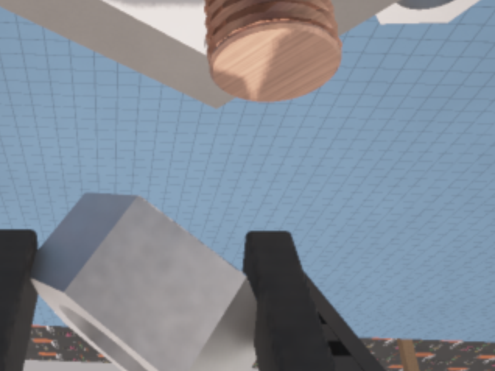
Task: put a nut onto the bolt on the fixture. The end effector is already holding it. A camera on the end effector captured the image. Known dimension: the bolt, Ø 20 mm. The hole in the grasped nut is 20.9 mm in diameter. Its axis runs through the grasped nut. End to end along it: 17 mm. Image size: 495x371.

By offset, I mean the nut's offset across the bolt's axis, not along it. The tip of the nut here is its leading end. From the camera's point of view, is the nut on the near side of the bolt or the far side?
The far side.
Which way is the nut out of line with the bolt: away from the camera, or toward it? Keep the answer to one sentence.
It is out of line away from the camera.
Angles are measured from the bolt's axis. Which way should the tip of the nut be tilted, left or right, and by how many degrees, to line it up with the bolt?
Left, 35 degrees
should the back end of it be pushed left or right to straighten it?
right
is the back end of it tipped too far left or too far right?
left
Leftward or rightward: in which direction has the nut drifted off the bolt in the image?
Leftward
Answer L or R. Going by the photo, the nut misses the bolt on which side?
L
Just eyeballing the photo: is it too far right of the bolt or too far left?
It's too far left.
